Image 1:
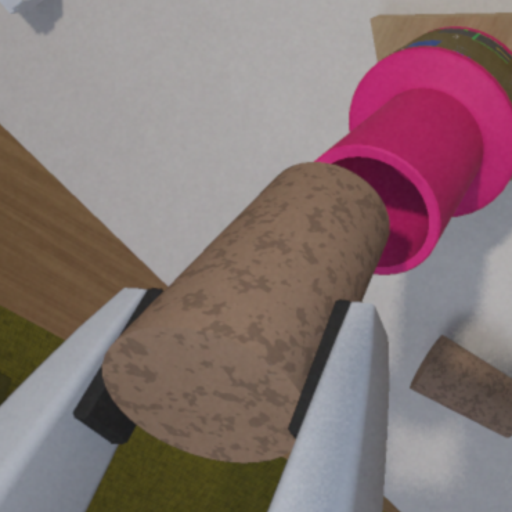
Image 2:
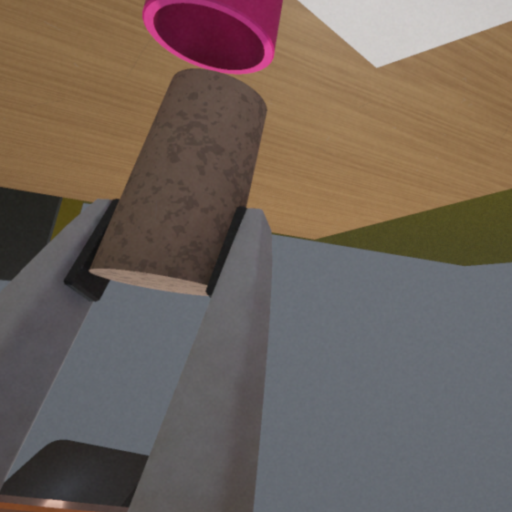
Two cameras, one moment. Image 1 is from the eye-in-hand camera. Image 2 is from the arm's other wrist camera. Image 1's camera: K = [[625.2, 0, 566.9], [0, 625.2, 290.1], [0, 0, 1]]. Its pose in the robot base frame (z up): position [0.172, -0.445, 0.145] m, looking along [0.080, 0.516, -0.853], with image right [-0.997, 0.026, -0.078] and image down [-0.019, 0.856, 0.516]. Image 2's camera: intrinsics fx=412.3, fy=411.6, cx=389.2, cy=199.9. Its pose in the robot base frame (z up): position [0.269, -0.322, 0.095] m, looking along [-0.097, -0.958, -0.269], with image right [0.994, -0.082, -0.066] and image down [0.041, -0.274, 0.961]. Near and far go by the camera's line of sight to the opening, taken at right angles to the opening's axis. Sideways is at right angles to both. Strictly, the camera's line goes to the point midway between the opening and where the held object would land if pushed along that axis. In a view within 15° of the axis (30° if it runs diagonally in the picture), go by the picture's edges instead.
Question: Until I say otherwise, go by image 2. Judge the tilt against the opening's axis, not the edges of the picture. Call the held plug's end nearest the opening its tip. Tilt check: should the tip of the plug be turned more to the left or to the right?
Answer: left
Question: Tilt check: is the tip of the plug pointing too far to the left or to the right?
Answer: right
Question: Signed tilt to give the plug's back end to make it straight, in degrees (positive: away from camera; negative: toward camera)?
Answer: +4.7°
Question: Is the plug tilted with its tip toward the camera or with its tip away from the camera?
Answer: It's tilted 4.7° with its tip away from the camera.
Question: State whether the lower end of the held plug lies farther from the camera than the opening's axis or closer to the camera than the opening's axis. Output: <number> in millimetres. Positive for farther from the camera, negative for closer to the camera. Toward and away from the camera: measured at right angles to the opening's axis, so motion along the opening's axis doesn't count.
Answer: 3.1
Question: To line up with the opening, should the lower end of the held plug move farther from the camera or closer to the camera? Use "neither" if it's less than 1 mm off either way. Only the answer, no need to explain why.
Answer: Closer
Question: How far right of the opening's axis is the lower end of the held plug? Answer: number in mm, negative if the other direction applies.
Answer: 4.2
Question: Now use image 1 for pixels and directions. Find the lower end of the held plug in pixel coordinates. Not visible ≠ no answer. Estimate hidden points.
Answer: x=329, y=216
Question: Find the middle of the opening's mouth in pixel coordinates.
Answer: x=369, y=214
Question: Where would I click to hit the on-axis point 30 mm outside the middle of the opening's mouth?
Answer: x=299, y=297
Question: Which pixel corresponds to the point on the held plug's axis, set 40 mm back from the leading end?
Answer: x=215, y=390
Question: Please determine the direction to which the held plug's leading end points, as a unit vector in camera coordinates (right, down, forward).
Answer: [0.04, -0.61, 0.79]
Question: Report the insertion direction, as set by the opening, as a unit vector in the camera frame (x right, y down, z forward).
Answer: [0.08, -0.52, 0.85]
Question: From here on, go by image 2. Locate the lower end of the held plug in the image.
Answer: x=220, y=99
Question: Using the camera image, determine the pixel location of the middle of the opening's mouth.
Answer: x=211, y=40
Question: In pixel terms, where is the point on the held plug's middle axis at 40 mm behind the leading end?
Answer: x=165, y=274
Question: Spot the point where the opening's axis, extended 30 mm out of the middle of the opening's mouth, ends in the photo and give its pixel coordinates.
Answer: x=184, y=167
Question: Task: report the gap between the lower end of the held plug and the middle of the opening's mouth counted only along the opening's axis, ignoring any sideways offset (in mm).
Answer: 11.7 mm
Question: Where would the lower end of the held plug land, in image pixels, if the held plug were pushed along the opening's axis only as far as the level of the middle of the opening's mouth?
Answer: x=229, y=54
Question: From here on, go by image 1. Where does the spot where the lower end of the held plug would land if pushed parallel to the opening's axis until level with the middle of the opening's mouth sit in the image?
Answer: x=354, y=190
